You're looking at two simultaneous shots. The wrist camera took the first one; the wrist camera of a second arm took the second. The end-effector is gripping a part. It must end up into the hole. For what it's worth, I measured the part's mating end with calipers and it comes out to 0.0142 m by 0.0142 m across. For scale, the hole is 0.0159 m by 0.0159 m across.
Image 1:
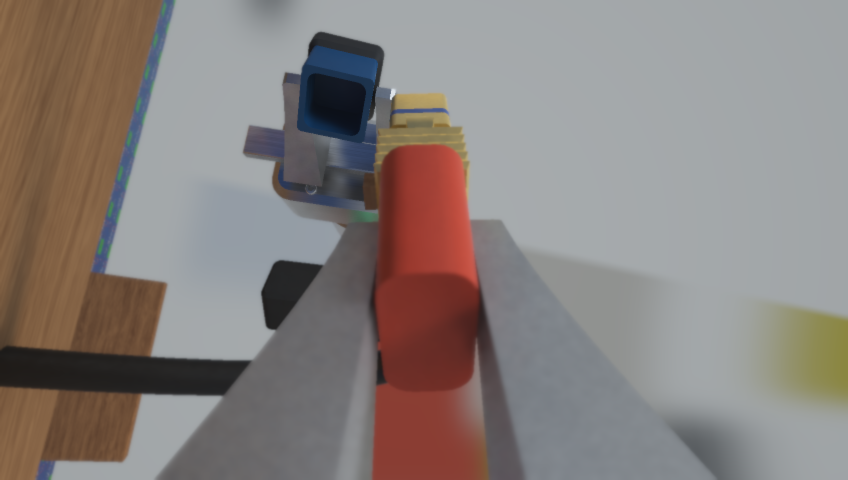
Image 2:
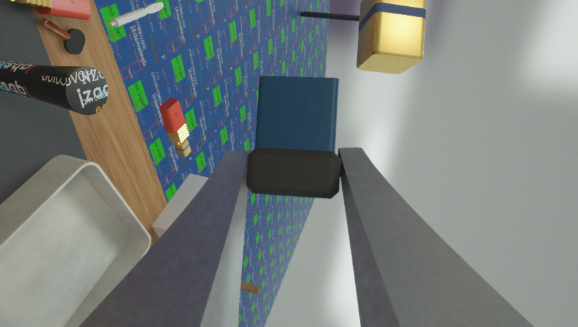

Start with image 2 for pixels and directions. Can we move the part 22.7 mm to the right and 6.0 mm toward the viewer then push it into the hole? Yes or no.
No. That move goes the wrong way. Turn the part 15 degrees clockwise, as seen from its rear end. Shift the part 22.7 mm to the left and 6.0 mm toward the viewer. Then push it straight in.
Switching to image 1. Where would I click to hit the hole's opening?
(334, 105)
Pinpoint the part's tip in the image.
(419, 118)
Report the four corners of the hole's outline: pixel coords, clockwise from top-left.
(308, 71), (367, 84), (358, 137), (303, 125)
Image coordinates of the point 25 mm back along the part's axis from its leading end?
(421, 164)
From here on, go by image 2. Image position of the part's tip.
(387, 64)
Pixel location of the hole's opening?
(301, 87)
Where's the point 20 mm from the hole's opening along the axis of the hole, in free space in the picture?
(306, 14)
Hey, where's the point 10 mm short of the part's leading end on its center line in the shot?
(389, 29)
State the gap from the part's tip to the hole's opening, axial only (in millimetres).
8.5
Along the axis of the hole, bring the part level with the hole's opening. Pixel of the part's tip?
(386, 95)
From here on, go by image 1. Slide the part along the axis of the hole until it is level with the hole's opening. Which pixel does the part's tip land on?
(419, 106)
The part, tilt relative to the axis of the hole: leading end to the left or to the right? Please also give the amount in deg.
0 degrees
